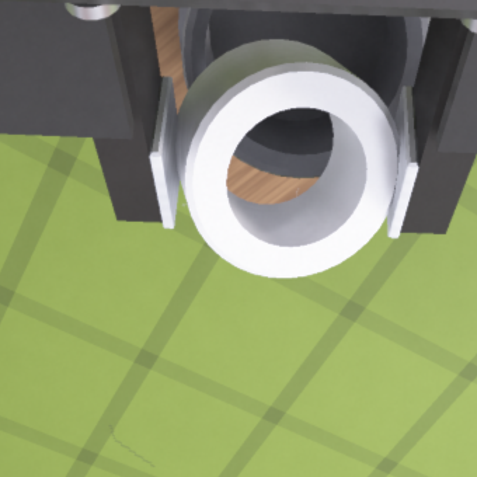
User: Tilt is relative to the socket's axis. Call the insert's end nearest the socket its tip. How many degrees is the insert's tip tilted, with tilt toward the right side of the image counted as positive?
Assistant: -10°
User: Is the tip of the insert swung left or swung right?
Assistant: It's swung left.
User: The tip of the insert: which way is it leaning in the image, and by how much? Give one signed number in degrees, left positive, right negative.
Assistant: 10°
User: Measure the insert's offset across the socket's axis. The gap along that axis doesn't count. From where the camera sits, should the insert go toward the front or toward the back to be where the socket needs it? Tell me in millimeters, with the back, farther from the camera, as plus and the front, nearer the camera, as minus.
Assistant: -10.6 mm
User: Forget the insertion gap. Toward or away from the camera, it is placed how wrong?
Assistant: Too far away from the camera
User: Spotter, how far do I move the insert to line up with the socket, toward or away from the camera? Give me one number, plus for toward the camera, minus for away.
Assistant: +10.6 mm
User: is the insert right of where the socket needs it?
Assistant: no
